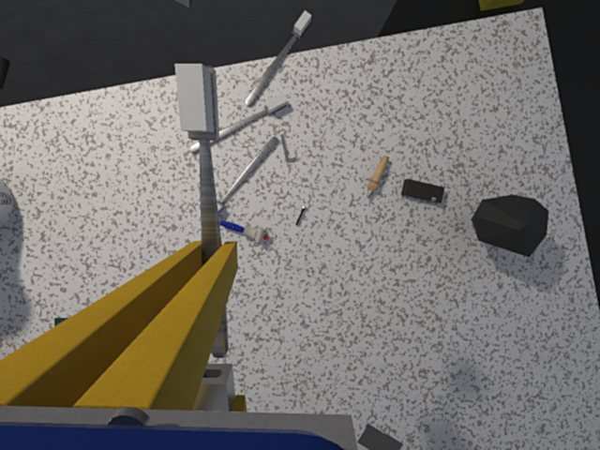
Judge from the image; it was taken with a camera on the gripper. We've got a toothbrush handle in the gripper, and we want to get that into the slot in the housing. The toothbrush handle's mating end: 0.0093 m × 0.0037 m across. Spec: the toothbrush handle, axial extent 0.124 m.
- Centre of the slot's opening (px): x=210, y=373
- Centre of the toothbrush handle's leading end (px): x=219, y=356
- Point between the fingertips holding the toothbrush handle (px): x=216, y=253
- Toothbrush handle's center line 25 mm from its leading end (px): x=216, y=309
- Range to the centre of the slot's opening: 15.5 cm
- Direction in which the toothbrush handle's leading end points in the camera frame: [-0.01, 0.97, 0.25]
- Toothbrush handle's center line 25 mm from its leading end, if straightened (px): x=214, y=309
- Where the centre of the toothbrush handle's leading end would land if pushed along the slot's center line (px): x=220, y=364
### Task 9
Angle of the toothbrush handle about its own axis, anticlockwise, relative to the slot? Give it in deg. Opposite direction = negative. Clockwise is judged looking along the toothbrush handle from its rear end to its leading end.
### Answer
0
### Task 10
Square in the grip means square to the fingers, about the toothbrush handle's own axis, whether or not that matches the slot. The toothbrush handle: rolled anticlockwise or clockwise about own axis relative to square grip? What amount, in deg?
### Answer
0°
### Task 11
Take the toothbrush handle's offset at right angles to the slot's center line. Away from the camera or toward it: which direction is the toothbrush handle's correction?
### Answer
Toward the camera.
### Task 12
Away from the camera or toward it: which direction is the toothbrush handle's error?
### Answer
Away from the camera.
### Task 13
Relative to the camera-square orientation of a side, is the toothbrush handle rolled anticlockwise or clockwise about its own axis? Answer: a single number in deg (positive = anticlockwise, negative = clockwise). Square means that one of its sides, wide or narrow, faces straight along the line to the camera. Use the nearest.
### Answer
-18
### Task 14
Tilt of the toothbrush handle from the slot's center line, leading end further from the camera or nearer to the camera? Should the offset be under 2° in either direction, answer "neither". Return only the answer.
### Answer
neither
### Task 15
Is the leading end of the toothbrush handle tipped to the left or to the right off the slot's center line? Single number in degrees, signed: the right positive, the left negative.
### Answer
-1
